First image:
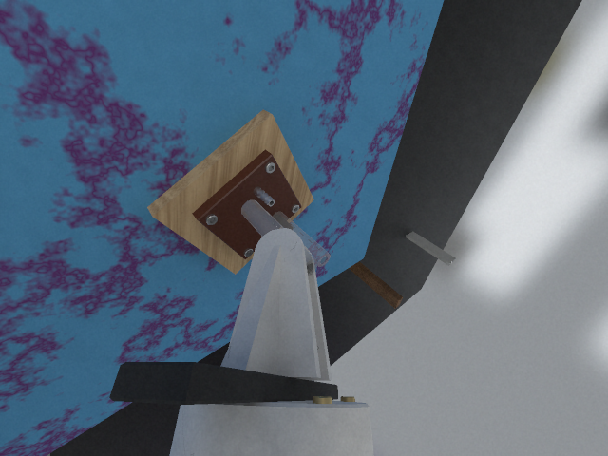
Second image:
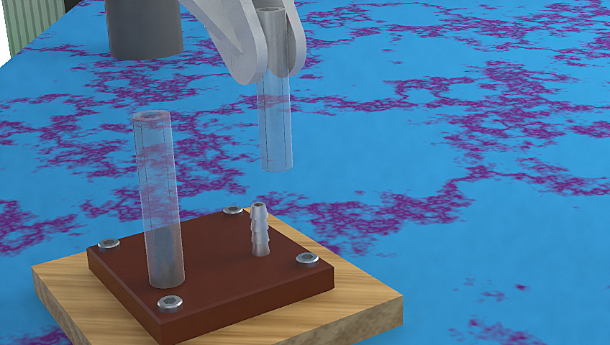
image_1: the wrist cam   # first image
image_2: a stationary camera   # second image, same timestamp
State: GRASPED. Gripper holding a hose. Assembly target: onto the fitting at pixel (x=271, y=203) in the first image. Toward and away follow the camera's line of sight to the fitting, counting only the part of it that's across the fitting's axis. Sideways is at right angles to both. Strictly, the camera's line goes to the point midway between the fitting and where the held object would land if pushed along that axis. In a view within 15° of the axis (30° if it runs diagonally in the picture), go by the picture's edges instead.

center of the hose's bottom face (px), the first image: [249, 208]
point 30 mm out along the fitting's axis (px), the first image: [304, 232]
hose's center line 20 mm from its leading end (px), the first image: [270, 229]
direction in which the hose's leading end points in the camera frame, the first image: [-0.59, -0.53, 0.60]
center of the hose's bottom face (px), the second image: [276, 167]
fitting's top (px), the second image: [258, 204]
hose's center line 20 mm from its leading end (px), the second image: [273, 104]
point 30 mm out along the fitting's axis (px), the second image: [253, 105]
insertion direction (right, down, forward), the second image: [0.03, 0.94, 0.35]
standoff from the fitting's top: 5 mm
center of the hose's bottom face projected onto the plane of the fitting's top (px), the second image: [277, 183]
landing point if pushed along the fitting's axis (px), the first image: [244, 203]
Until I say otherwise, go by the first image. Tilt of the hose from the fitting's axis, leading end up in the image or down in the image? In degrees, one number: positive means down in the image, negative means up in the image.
-1
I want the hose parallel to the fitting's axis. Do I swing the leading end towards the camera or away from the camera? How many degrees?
0 degrees
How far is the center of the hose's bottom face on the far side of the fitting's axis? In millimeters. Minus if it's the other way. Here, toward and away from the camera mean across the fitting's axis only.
-15
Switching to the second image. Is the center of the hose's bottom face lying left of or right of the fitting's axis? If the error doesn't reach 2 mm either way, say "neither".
right
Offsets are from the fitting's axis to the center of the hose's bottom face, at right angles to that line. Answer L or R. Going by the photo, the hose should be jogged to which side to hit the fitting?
L
